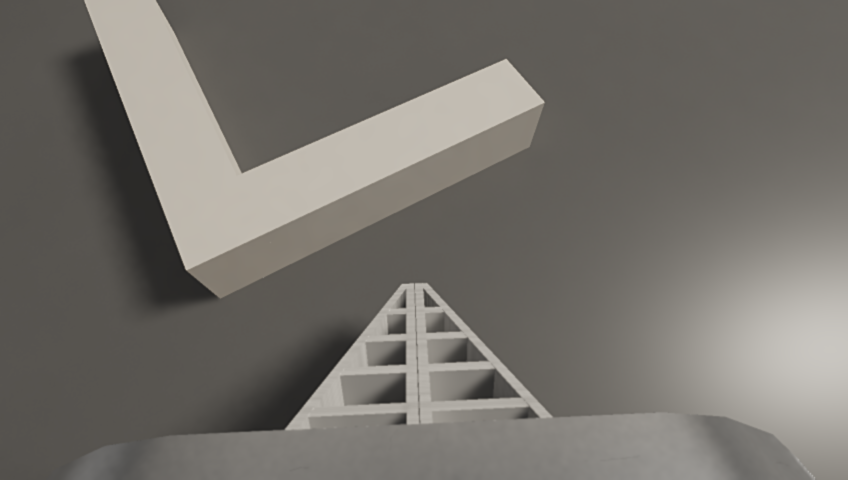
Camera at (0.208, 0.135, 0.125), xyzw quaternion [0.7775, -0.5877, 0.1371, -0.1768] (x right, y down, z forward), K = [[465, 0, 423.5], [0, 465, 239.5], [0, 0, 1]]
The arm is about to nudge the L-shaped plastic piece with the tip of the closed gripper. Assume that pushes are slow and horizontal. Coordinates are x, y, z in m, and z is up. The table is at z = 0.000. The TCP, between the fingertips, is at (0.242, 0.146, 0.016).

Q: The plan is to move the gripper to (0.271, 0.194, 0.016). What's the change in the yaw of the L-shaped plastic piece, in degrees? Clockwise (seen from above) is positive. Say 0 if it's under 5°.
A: 0

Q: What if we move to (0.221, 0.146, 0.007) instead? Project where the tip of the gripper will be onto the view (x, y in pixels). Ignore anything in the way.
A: (391, 394)
